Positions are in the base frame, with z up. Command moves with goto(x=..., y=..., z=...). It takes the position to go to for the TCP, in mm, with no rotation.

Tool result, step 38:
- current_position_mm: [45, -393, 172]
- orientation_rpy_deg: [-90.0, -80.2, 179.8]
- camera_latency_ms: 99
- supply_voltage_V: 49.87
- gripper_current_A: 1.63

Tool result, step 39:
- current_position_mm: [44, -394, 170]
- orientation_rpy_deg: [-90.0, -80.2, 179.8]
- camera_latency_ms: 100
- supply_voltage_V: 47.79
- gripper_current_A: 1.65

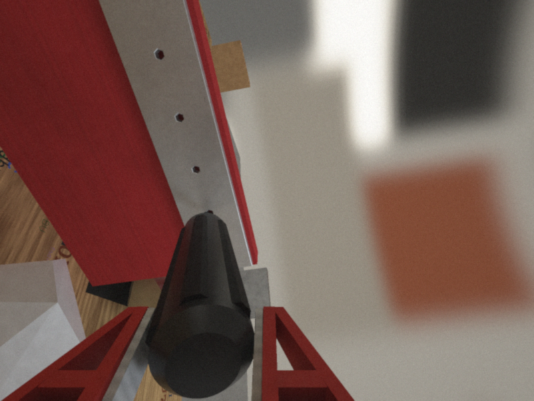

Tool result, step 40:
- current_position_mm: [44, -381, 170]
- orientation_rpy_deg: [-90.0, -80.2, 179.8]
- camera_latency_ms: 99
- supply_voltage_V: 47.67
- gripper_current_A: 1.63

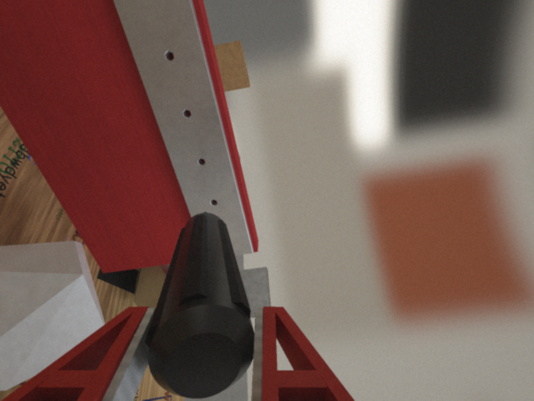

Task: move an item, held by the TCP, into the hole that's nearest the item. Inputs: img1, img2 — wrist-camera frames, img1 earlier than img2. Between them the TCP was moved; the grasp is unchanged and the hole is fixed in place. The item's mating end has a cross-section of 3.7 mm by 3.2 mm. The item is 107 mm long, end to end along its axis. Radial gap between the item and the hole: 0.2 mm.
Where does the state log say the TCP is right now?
[44, -381, 170]
